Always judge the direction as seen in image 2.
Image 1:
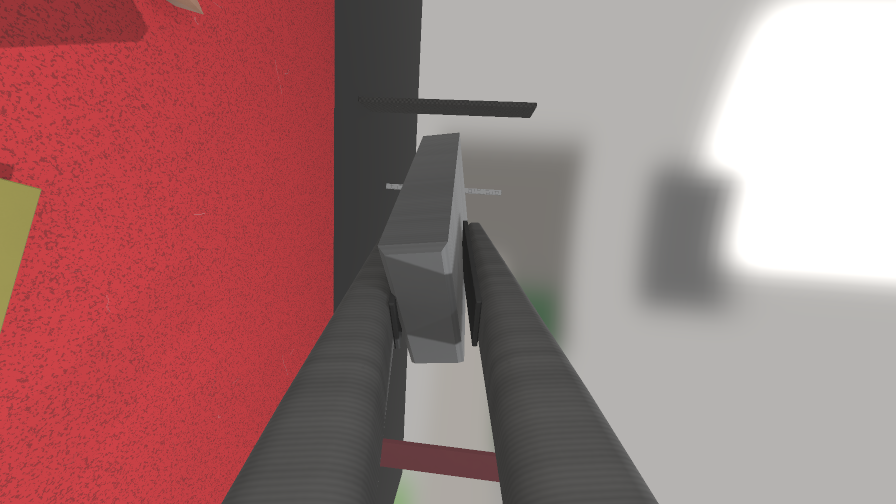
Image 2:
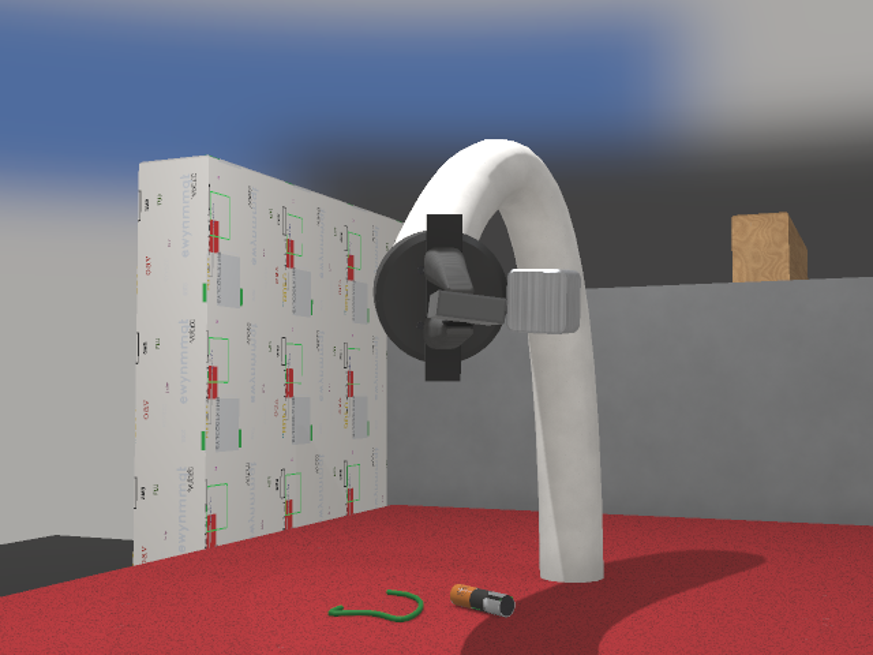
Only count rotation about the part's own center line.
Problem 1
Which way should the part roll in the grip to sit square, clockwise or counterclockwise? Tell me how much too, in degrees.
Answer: 7° counterclockwise
